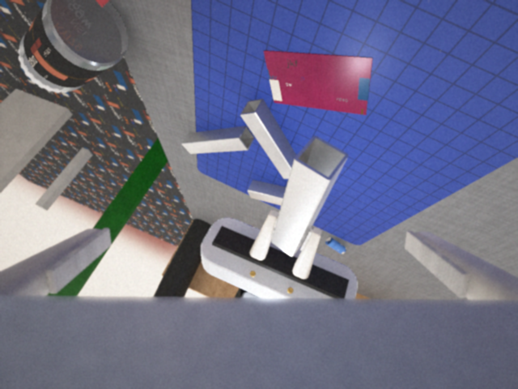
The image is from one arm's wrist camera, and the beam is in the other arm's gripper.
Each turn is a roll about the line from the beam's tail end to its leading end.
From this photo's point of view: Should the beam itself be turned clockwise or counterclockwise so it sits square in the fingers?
counterclockwise

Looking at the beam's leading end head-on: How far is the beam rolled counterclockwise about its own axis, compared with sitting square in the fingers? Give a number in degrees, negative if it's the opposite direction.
-13

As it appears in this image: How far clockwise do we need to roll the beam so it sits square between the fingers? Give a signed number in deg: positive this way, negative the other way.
-13
